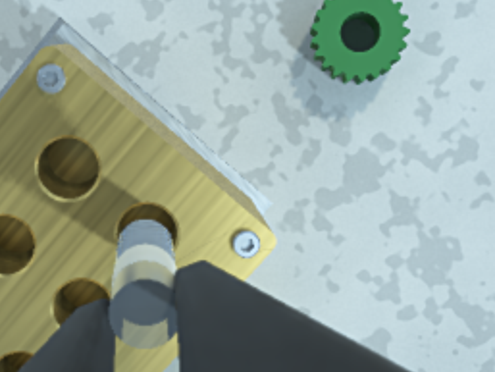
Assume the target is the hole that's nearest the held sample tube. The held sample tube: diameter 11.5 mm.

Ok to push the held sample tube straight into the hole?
Yes. It's lined up and straight, so slide it straight in.
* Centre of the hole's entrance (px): [147, 234]
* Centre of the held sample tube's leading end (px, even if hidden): [145, 245]
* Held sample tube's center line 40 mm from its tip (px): [145, 297]
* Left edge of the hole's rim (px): [116, 234]
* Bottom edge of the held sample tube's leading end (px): [145, 269]
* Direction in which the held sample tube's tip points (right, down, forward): [0.00, -0.25, 0.97]

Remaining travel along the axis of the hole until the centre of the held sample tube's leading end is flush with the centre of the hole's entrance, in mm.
Hard to tell when looking along the axis: probably 3 to 24 mm. A look from the side would settle it.
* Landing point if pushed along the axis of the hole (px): [145, 235]
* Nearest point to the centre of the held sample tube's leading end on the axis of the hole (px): [147, 244]
